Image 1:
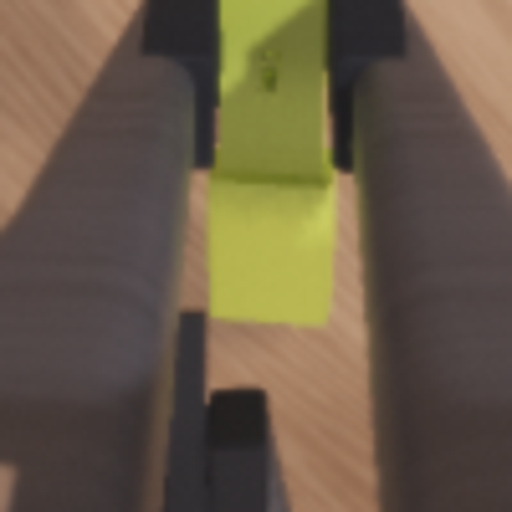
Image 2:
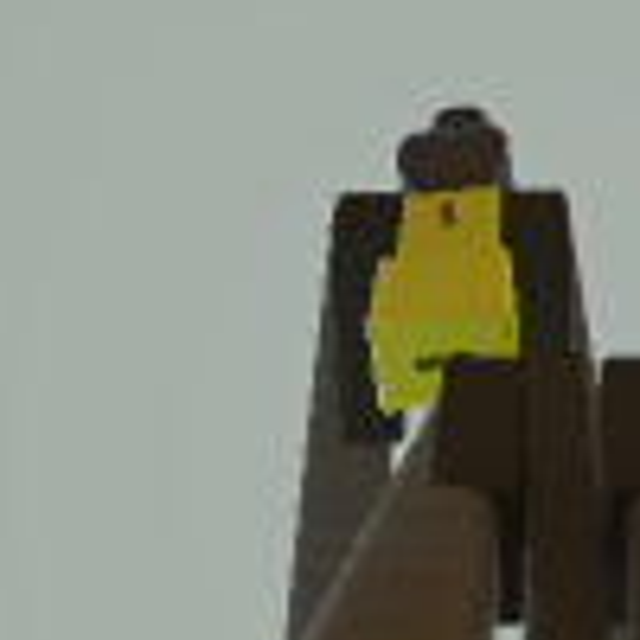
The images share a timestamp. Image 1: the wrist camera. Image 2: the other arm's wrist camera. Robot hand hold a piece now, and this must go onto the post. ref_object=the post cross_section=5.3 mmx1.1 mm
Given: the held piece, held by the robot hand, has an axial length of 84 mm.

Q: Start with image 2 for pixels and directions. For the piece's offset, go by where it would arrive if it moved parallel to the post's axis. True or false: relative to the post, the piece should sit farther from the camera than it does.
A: False

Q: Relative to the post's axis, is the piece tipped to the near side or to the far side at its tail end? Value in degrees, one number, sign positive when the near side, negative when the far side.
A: 0

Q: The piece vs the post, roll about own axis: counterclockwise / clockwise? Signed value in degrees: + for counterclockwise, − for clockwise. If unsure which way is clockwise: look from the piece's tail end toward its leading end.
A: -6

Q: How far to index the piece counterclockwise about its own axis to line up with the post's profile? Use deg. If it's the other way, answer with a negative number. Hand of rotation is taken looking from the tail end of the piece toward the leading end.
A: 6

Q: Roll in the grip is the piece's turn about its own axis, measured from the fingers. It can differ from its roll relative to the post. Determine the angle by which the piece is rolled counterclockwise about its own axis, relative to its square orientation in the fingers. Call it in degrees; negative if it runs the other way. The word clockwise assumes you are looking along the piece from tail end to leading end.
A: -6

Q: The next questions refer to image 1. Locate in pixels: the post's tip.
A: (182, 312)

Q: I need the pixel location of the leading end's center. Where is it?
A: (272, 301)

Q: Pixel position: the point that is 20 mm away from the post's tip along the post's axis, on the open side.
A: (179, 160)

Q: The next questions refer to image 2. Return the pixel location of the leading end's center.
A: (444, 361)

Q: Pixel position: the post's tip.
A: (554, 358)

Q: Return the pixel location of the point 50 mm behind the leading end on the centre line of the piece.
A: (454, 198)

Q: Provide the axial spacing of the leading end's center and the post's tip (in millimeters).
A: 2.4 mm

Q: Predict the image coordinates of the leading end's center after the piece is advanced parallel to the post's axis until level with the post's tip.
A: (443, 371)

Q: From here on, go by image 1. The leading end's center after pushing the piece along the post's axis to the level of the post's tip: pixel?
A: (271, 318)
